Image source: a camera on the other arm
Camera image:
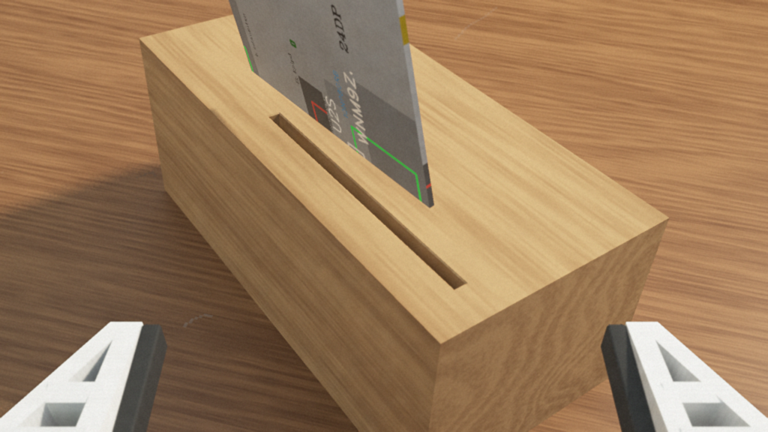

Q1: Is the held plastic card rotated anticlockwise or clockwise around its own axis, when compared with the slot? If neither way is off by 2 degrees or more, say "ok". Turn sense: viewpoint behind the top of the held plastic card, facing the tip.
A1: ok
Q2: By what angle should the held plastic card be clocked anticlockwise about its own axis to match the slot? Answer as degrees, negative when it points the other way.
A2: -1
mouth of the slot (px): (355, 189)
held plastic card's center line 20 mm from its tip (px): (304, 26)
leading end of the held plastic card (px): (331, 130)
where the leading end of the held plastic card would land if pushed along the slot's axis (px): (331, 170)
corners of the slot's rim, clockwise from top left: (268, 116), (279, 113), (465, 282), (453, 288)
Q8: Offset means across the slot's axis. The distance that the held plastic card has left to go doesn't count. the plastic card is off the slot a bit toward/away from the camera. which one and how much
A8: away, 5 mm
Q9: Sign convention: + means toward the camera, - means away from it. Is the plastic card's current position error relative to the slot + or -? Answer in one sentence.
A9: The error is -.
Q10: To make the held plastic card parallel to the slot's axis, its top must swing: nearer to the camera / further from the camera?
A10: further
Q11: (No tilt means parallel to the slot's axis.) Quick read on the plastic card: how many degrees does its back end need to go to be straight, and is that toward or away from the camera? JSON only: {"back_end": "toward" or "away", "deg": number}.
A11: {"back_end": "away", "deg": 4}
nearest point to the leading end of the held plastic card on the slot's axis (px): (356, 149)
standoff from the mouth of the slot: 8 mm
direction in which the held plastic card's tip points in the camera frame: [0.16, 0.71, 0.69]
